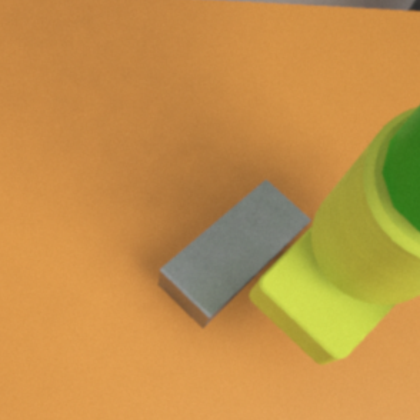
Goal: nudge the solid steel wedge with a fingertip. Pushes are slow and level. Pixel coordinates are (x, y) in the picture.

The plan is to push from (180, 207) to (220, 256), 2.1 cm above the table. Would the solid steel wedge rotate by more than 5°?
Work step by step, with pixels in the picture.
In the picture, it goes mostly down.
The center of mass is at (221, 262).
The push's line passes through the center of mass.
Pushing down, through the center of mass, slides it with almost no turn.
Answer: No
